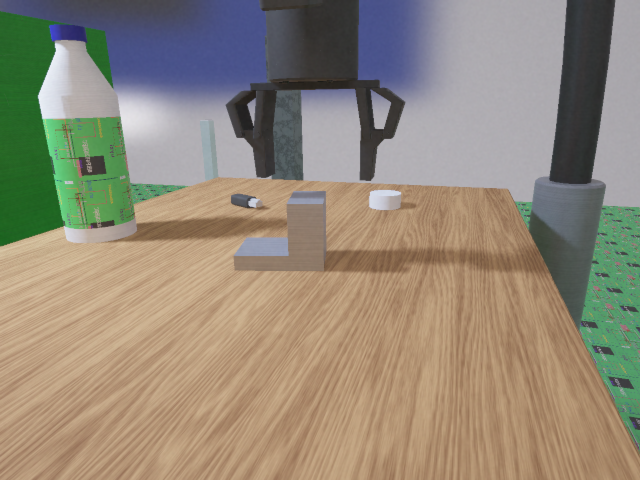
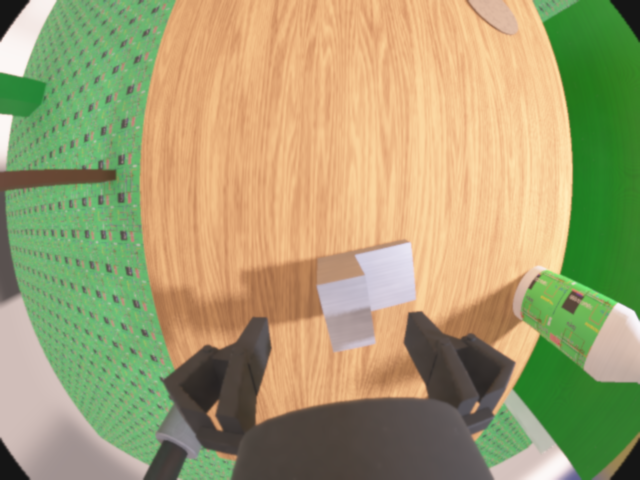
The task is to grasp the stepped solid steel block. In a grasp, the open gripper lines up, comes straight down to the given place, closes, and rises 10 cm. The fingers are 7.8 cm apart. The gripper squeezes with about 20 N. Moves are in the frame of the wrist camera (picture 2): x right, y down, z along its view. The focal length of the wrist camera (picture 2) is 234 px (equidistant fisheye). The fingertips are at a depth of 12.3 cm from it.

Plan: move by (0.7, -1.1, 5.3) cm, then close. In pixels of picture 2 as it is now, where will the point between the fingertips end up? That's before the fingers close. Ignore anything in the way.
(342, 293)

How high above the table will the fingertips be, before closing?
2.0 cm

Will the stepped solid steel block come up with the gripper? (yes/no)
yes

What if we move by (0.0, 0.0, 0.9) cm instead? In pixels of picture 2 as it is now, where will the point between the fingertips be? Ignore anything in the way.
(337, 327)

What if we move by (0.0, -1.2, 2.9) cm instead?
(335, 300)

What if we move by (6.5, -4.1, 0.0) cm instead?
(448, 259)
